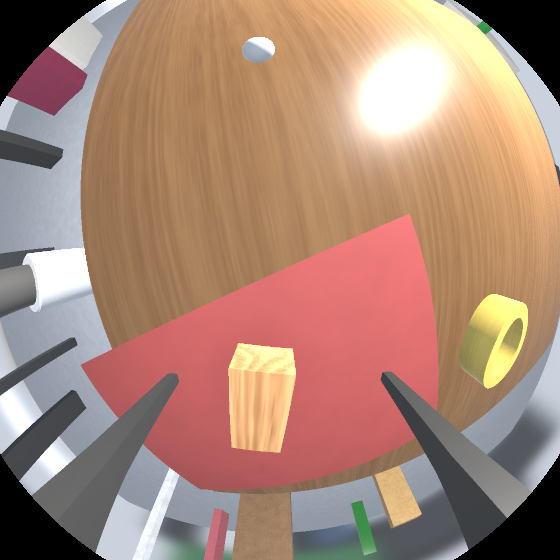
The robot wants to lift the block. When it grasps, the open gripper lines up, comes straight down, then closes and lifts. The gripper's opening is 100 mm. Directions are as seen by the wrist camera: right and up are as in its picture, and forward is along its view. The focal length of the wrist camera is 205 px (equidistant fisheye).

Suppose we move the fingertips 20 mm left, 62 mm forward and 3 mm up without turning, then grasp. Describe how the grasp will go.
The fingers miss it, and close on air.

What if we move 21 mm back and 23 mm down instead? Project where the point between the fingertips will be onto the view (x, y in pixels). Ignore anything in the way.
(279, 450)

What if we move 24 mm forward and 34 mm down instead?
(279, 411)

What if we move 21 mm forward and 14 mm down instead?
(279, 388)

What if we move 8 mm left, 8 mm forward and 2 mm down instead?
(262, 380)

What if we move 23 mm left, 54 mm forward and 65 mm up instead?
(246, 254)

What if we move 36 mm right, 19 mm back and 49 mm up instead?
(384, 274)
